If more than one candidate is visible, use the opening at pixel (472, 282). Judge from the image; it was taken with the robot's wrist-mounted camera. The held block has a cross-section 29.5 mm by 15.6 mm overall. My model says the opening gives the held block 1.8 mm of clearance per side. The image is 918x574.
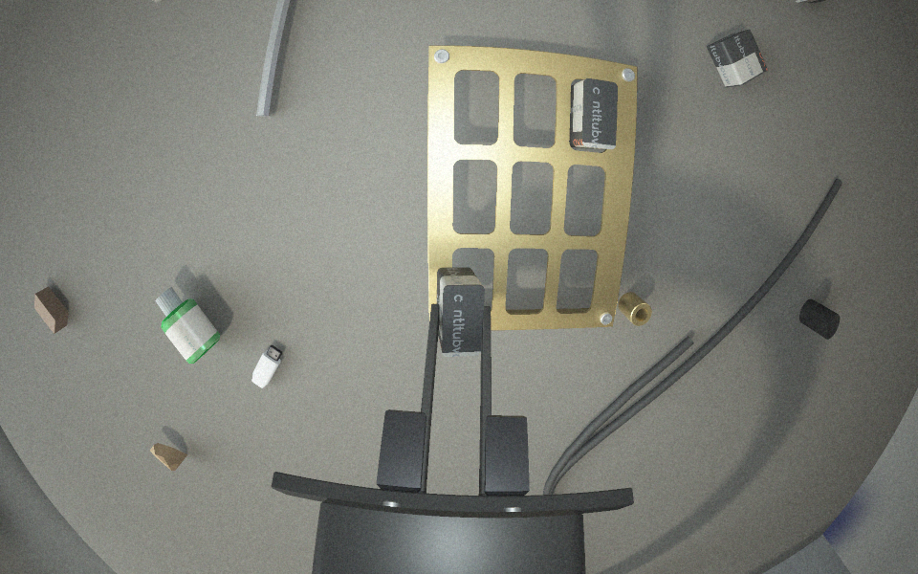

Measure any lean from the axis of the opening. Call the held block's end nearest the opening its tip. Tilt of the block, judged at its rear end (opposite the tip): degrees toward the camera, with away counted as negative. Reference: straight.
2°
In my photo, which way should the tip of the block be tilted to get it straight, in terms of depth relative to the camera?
Toward the camera
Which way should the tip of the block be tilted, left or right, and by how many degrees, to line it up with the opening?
Right, 6 degrees
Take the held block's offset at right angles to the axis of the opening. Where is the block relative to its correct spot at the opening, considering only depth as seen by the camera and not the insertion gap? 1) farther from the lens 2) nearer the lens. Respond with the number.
1
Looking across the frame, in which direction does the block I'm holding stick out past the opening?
To the left.
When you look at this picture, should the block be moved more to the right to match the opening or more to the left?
right
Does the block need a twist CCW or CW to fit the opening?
It needs a 2° twist CCW.
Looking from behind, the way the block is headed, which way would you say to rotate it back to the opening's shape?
Counterclockwise.
